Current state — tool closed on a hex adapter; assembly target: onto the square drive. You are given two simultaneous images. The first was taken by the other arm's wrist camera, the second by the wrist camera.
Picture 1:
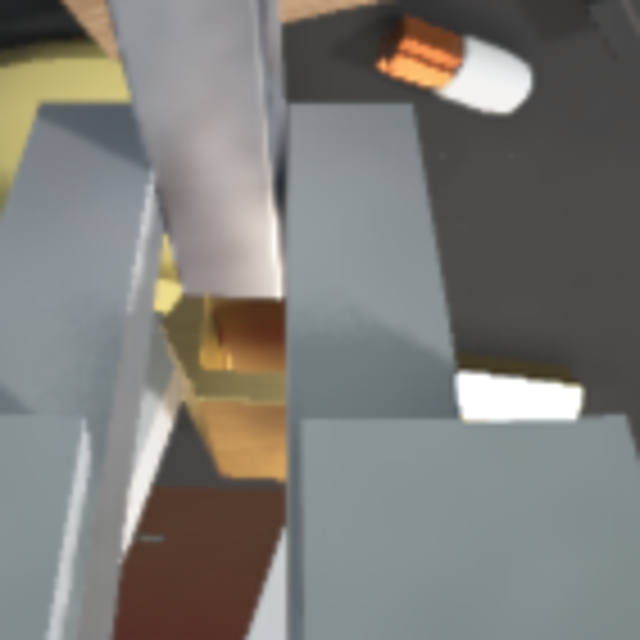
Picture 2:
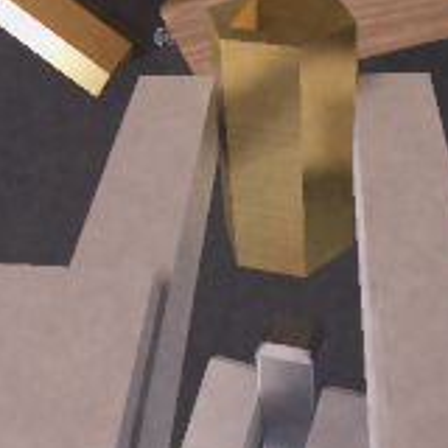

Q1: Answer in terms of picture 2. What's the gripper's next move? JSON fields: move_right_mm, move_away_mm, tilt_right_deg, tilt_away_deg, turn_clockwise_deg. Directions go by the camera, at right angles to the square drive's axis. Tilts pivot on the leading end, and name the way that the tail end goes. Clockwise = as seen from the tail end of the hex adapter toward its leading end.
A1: {"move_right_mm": 0.0, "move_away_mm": 0.1, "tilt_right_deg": 0, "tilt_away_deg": 0, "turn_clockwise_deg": 0}
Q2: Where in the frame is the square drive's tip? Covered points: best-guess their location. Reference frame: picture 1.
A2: (237, 254)
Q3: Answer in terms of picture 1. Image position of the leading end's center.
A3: (249, 327)
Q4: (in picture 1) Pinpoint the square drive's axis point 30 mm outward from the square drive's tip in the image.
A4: (250, 334)
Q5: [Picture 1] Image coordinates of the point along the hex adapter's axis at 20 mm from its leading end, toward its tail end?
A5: (255, 370)
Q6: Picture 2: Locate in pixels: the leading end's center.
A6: (288, 235)
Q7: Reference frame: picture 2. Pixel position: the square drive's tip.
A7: (291, 332)
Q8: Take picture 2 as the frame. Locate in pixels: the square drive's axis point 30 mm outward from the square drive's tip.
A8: (287, 221)
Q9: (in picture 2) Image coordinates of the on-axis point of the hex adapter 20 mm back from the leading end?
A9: (285, 148)
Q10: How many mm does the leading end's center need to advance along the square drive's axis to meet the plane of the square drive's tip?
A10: 27 mm
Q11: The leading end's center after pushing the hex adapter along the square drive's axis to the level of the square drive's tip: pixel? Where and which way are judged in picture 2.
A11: (291, 332)
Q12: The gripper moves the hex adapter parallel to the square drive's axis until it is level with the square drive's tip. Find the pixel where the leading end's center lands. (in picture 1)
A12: (237, 255)
